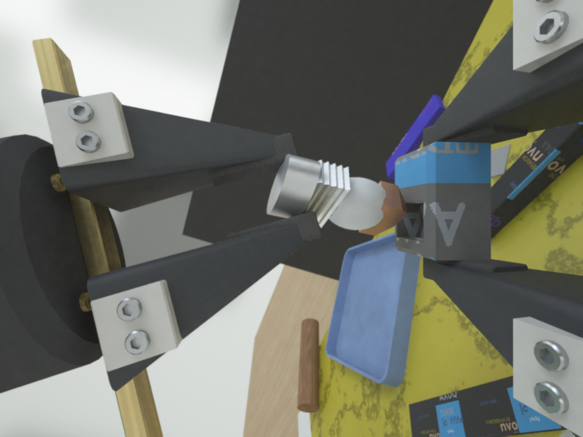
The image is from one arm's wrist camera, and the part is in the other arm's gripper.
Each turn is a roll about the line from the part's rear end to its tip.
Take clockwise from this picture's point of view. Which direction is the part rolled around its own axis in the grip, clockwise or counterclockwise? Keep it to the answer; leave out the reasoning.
counterclockwise

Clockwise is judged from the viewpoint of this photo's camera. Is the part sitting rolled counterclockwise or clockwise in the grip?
counterclockwise

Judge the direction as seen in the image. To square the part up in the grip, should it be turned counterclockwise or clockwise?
clockwise

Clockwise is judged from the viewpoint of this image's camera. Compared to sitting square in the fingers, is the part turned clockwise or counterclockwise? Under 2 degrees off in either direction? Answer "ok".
counterclockwise
